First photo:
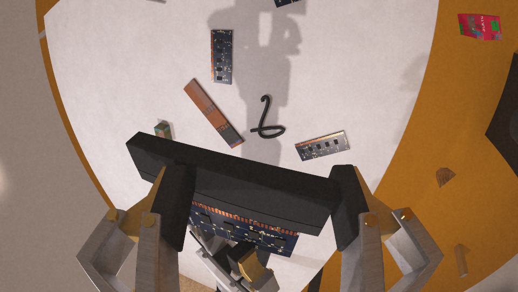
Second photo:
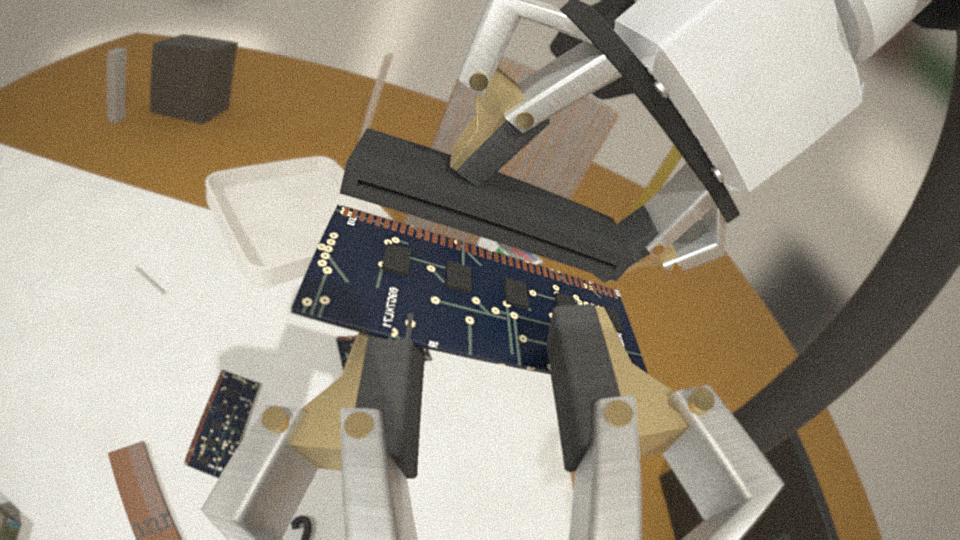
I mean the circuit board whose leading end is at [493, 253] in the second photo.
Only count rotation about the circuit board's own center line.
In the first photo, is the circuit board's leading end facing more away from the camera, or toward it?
toward
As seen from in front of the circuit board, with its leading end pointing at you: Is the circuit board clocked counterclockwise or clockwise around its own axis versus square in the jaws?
counterclockwise
